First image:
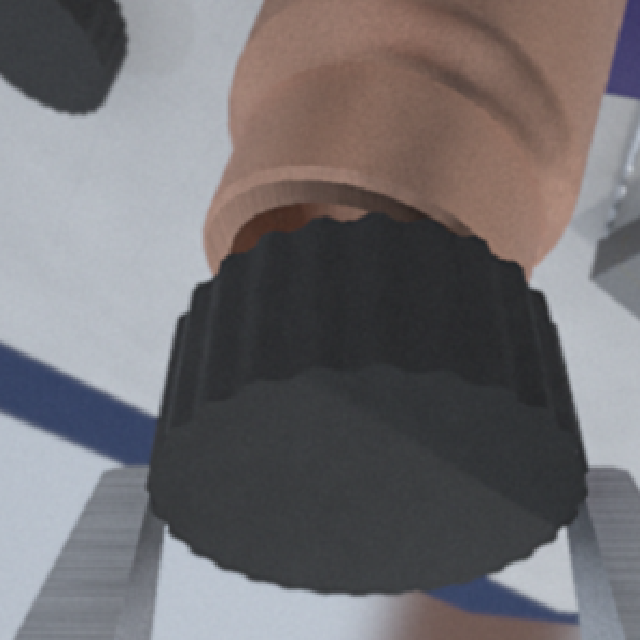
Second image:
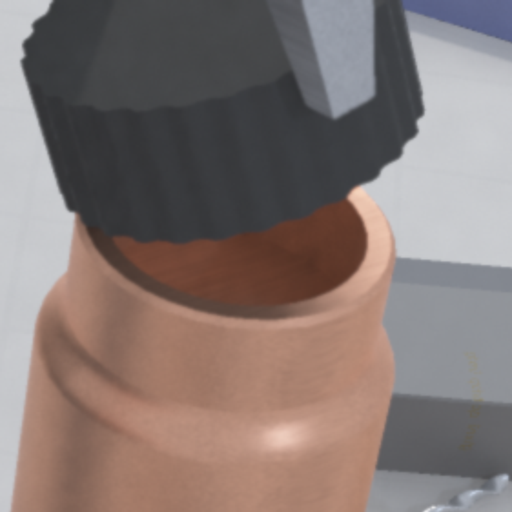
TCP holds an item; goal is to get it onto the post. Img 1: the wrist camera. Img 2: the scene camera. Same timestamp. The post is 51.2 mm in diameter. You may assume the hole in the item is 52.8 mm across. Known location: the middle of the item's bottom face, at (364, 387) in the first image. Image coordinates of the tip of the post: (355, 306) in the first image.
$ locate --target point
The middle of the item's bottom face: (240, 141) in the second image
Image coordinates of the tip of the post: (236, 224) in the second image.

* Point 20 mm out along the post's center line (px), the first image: (319, 418)
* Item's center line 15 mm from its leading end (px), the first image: (365, 466)
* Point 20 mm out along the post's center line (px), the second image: (255, 120)
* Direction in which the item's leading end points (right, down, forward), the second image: [0.27, 0.79, 0.55]
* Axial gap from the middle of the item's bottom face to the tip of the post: 12.3 mm
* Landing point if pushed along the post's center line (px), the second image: (228, 205)
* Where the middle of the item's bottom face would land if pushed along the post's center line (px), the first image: (385, 320)
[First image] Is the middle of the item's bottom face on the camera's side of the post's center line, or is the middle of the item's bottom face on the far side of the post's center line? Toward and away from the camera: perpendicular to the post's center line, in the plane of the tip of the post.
Far side
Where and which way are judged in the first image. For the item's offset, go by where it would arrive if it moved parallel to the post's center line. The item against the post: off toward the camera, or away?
away
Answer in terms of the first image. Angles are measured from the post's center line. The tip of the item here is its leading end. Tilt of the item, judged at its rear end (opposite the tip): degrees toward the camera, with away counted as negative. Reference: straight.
17.7°
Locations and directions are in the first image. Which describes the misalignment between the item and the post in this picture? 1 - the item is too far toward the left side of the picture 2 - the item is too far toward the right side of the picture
2
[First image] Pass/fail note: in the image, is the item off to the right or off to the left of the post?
Off to the right
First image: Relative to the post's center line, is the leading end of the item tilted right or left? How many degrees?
13.4° left
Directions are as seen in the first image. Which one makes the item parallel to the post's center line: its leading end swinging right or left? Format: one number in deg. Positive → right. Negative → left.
13.4
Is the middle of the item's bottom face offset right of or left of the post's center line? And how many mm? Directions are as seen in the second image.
1.8 mm left
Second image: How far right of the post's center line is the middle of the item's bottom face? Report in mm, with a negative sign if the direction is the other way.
-1.8
